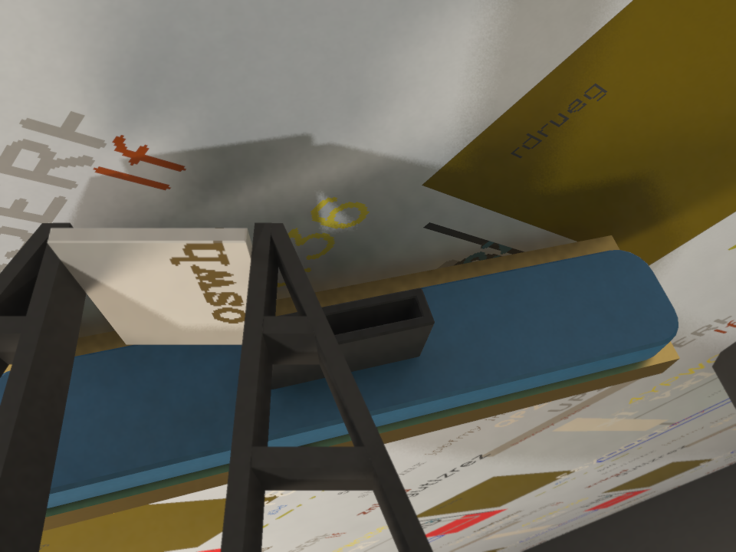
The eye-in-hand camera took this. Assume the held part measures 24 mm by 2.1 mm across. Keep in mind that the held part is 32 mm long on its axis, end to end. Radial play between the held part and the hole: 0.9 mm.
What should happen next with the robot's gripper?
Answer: Swing the held part's tail end 7° to the right and 3° further from the camera, pivoting on its leading end. Turn it 16° anticlockwise, as seen from its tail end. Move the held part 24.4 mm to the right and 6.1 mm further from the camera. Then slide it straight in.
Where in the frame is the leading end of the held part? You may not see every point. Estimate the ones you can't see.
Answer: [202, 338]
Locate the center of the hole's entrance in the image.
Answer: [349, 320]
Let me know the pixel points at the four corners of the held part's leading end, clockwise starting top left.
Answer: [128, 332], [276, 332], [276, 345], [126, 345]
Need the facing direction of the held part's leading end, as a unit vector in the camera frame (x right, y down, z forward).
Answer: [0.00, 0.47, 0.88]
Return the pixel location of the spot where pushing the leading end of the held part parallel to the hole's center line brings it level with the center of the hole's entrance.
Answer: [203, 347]
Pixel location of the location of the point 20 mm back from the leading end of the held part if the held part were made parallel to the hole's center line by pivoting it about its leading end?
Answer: [191, 274]
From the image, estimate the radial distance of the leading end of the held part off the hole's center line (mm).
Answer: 25.1
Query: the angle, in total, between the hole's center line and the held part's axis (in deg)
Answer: 8
